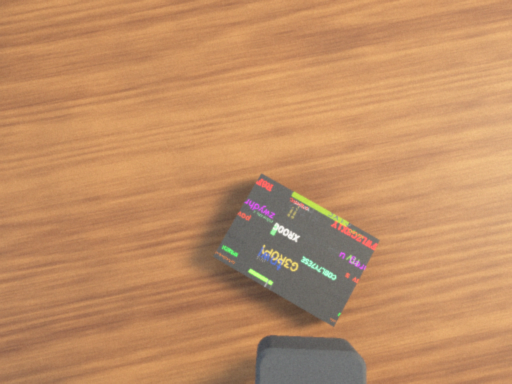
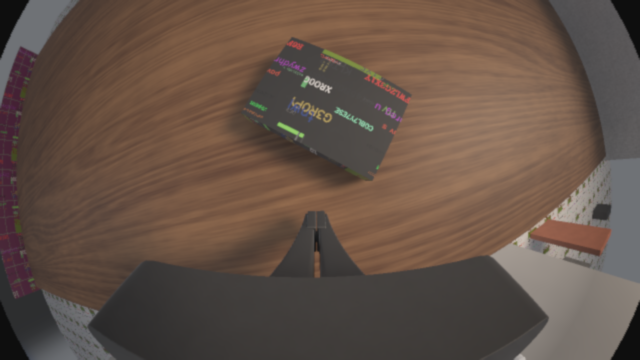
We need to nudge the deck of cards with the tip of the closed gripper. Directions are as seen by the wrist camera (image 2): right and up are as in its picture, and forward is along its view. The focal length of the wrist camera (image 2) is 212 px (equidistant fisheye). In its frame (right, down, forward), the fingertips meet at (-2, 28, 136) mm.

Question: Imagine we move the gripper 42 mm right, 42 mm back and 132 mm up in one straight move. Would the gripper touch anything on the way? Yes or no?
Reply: No

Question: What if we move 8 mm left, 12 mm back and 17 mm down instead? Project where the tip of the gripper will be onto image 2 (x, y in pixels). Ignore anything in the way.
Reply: (303, 253)

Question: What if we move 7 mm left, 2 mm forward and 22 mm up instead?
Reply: (305, 188)

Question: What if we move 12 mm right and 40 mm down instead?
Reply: (333, 277)
